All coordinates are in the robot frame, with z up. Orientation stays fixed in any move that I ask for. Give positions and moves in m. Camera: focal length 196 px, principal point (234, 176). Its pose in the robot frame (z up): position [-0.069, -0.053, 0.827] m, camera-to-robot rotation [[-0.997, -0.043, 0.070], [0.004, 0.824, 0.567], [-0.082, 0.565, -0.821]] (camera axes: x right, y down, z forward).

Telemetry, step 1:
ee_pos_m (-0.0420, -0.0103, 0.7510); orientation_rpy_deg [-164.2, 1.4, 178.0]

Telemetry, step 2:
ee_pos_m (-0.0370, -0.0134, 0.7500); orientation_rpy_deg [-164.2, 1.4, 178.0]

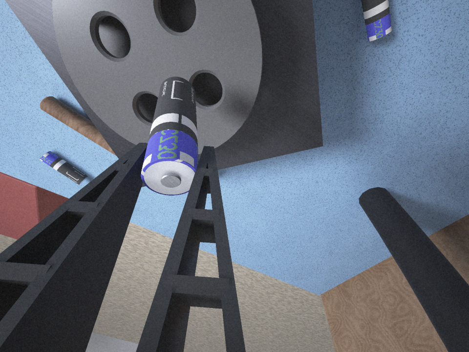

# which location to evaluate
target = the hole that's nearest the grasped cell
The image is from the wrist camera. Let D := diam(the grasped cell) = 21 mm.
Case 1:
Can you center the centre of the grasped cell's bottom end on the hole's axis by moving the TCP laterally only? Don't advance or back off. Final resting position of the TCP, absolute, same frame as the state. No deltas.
(-0.0486, -0.0100, 0.7500)

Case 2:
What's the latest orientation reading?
[-164.2, 1.4, 178.0]

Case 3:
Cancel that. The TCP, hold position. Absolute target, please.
(-0.0370, -0.0134, 0.7500)
